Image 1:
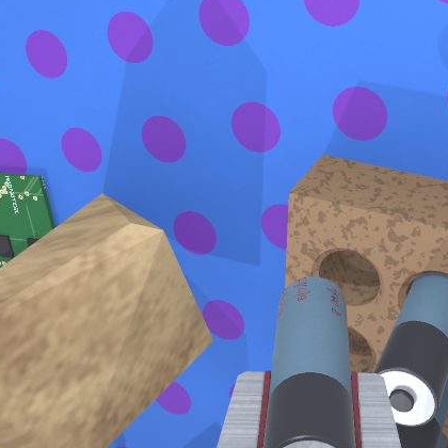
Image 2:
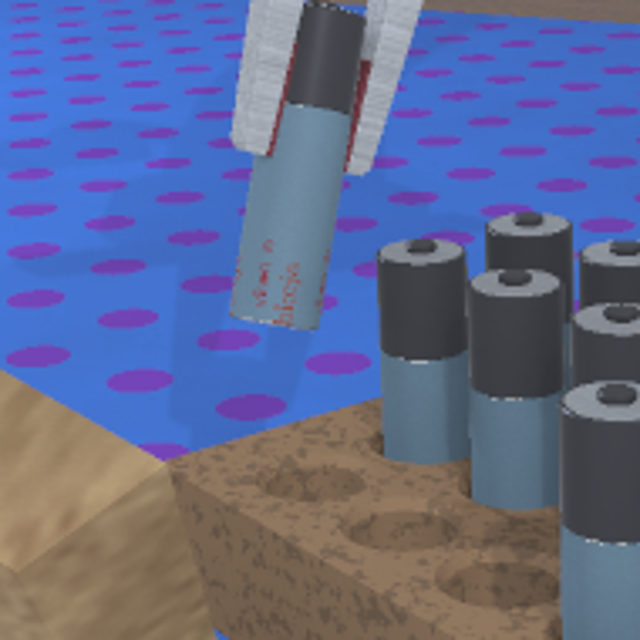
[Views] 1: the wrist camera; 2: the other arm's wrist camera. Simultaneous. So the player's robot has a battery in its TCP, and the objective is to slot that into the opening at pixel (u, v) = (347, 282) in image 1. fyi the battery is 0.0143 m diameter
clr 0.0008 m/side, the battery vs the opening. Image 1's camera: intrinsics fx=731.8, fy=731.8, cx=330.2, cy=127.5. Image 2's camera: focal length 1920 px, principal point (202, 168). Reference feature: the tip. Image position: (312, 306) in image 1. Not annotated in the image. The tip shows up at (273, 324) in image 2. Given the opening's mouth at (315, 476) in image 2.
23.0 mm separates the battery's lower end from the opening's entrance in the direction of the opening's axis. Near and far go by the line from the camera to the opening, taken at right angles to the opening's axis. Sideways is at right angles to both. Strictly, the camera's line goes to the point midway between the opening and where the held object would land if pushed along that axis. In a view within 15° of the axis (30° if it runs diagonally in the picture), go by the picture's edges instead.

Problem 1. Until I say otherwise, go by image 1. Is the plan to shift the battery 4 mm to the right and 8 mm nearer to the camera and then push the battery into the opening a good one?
No. That move goes the wrong way. Tilt the battery's rear end 15 degrees to the left and 15 degrees further from the camera, pivoting on its tip. Move the battery 4 mm to the right and 8 mm further from the camera. Then slide it straight in.
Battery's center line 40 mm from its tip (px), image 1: (309, 432)
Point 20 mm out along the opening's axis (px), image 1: (318, 331)
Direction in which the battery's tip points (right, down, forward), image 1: [-0.01, -0.27, 0.96]
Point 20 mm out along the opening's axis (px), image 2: (309, 355)
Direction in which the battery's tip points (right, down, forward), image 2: [-0.16, 0.99, -0.06]
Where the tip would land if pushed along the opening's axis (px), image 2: (280, 461)
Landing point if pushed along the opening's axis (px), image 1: (346, 251)
